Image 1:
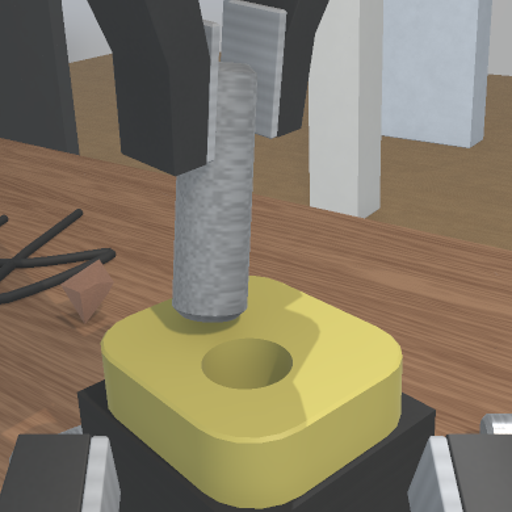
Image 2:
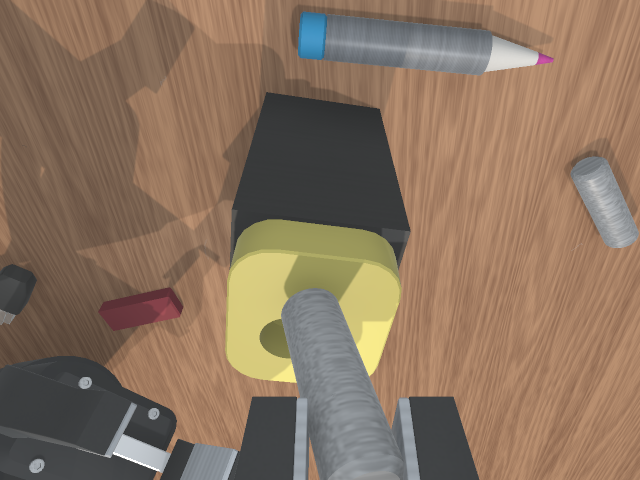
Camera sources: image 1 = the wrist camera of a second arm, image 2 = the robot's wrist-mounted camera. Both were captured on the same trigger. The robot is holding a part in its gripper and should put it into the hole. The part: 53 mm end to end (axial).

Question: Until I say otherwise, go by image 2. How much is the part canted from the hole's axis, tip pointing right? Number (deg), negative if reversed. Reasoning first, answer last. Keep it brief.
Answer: Tip at (309,307)
30 mm back along its center line: (336,392)
If it were straight, that would be at (305,403)
The difference has a component of 30.1 px right
At about 4.48 px/mm, that's 30.1 / 4.48 = 6.7 mm
Its rear end leans asin(6.7 / 30) = 13° that way, so its tip points left
Answer: -13

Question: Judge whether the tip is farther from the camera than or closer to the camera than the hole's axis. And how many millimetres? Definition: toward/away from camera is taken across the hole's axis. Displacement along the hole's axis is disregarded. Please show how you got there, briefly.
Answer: Image 2: tip at (309,307), hole at (289,339)
Image 1: tip at (209,314), hole at (246,362)
Let g be the gap along the axis, d the offset away from image 2's camera, and s the offset to the right in image 2
s ≈ 5.1 mm
In image 2 it looks -8.8 mm out along the axis: 0.75 g + 0.66 d - 0.02 s = -8.8
In image 1 it looks 10.3 mm out along the axis: 0.84 g - 0.39 d + 0.37 s = 10.3
Solving: g = 2.6 mm, d = -16.1 mm
Answer: 16.1 mm closer

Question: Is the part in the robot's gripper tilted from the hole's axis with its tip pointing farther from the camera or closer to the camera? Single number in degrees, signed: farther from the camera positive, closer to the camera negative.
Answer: 6

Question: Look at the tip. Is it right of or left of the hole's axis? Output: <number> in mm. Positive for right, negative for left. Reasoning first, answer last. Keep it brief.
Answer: Tip at (309,307), hole at (289,339)
Gap along the axis ≈ 2.6 mm
Pushed straight in, it lands at (309,301)
Its miss has a component of 17.4 px right
Scale that way ≈ 3.45 px/mm
Offset = 17.4 / 3.45 = 5.0 mm
Answer: 5.0
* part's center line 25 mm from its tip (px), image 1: (213,198)
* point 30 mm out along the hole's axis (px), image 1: (240,220)
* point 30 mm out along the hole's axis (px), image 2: (282,431)
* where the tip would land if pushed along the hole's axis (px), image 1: (210,324)
